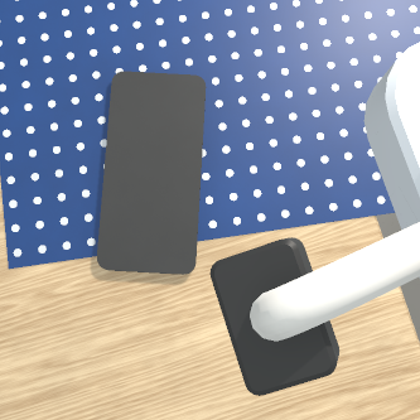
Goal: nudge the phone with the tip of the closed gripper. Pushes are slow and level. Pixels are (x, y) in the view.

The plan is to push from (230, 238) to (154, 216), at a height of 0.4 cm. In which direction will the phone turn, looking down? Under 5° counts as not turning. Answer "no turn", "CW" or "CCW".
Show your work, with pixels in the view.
In the view, it goes mostly left.
The center of mass is at (153, 170).
The push's line passes below the center of mass.
Pushing left, below the center of mass, turns it clockwise.
Answer: CW
